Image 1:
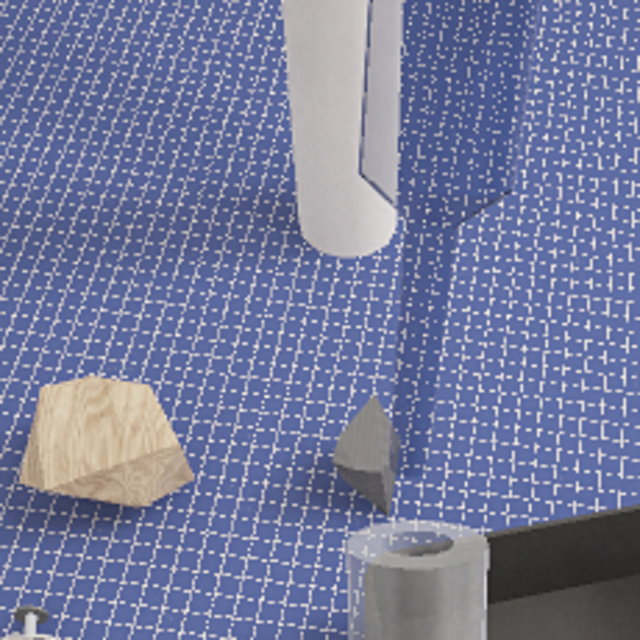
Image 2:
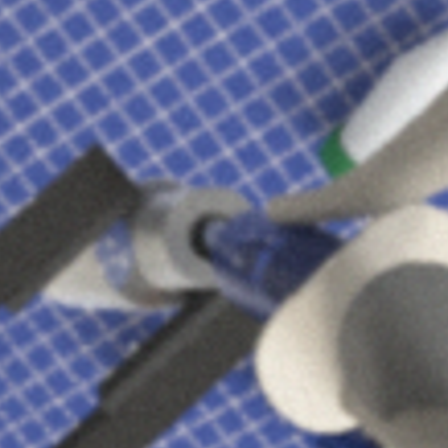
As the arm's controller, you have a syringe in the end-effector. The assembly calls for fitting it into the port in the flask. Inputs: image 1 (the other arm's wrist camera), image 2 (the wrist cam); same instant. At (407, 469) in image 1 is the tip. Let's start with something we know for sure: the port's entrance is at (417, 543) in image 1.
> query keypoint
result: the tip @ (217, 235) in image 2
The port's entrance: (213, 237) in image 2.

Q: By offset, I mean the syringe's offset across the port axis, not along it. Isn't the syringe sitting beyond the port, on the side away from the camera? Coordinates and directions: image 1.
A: No
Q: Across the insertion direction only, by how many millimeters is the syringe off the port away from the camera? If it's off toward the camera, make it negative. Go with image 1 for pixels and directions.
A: -0.9 mm
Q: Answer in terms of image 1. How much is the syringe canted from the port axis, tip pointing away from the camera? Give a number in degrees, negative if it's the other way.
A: 6
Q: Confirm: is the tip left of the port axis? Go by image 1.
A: yes
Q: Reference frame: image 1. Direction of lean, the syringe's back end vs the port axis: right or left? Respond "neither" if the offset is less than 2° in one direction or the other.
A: right
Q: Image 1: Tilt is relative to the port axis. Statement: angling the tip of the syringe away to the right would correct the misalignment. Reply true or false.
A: true
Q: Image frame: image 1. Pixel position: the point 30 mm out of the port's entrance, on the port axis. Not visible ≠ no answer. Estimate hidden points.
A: (417, 207)
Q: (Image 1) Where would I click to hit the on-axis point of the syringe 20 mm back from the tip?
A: (430, 242)
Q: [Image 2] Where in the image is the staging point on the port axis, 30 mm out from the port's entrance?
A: (271, 229)
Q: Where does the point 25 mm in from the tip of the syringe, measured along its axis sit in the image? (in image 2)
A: (263, 259)
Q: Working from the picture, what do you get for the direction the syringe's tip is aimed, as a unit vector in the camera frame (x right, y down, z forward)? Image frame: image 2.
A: [-0.25, -0.14, 0.96]
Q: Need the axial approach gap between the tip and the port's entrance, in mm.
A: 7.6
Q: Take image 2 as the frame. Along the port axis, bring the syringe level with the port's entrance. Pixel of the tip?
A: (204, 236)
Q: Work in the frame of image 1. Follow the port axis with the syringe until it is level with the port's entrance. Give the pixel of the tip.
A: (407, 546)
